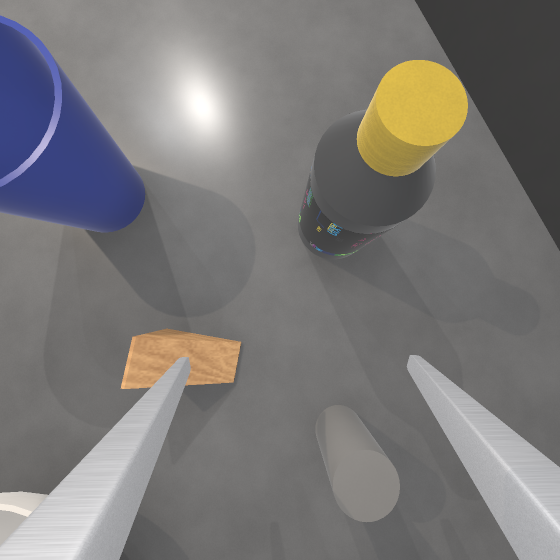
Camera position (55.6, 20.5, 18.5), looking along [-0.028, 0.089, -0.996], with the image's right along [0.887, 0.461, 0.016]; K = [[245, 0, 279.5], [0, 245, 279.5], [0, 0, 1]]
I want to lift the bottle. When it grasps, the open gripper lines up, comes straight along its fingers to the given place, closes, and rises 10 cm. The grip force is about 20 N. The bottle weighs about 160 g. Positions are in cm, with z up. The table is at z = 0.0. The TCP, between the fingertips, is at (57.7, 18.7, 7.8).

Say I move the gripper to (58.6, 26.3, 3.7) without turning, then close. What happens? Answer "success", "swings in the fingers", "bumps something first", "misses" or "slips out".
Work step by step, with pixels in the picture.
Open fingertips: (287, 241) and (436, 241)
Their height above the table: 3.7 cm
Way in: clear.
The fingers overlap it by 1.6 cm from their tips.
They meet a corner or a slope.
That's too steep for friction to hold.
Answer: slips out
